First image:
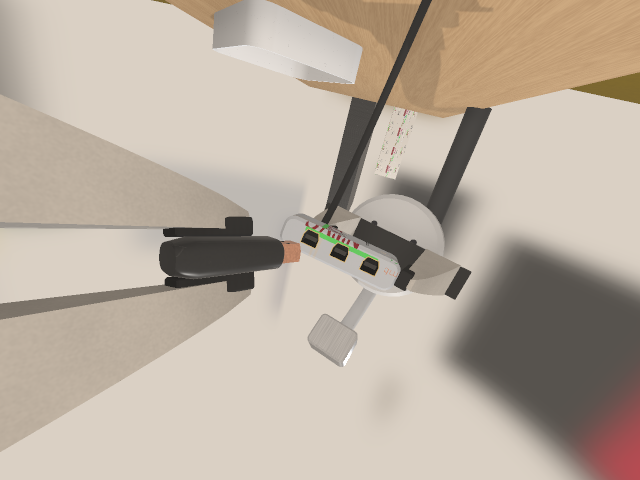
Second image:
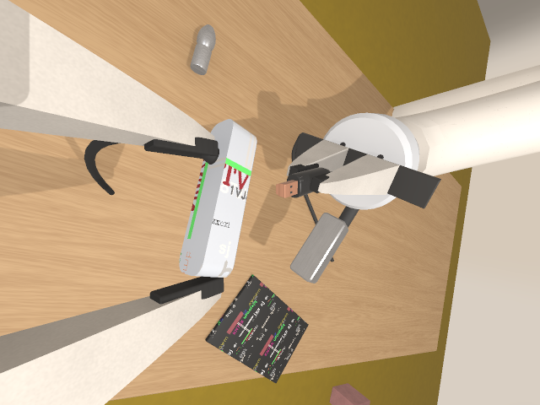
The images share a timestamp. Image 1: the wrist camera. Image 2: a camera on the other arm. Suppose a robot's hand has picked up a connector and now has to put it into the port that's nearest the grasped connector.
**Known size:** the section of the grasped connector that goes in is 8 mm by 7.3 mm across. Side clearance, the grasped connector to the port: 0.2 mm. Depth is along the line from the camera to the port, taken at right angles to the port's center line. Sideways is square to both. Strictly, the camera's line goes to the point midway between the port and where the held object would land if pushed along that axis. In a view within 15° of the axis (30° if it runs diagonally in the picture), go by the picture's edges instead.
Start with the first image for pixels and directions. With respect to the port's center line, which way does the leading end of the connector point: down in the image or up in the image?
Down
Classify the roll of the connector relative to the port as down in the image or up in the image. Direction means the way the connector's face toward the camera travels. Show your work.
Across its leading end, its midline runs from (293, 259) to (295, 242)
Matched to the port, that would run from (291, 258) to (297, 242)
So it's rolled about 15° up in the image
Final answer: Up
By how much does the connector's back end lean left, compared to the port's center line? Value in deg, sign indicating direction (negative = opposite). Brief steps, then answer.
Leading end at (294, 250)
30 mm back along its center line: (229, 254)
If it were straight, that would be at (267, 271)
The difference has a component of 42.8 px left
At about 2.92 px/mm, that's 42.8 / 2.92 = 14.7 mm
Its back end leans asin(14.7 / 30) = 29° that way, so its leading end points right
Final answer: 29
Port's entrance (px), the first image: (310, 238)
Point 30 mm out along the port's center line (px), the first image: (295, 250)
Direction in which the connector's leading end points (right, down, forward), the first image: [0.64, -0.02, 0.77]
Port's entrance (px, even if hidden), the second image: (240, 169)
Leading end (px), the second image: (280, 190)
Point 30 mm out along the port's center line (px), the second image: (278, 189)
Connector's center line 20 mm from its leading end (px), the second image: (301, 184)
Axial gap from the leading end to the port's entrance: 31.4 mm
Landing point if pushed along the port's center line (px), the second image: (240, 169)
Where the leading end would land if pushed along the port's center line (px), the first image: (310, 238)
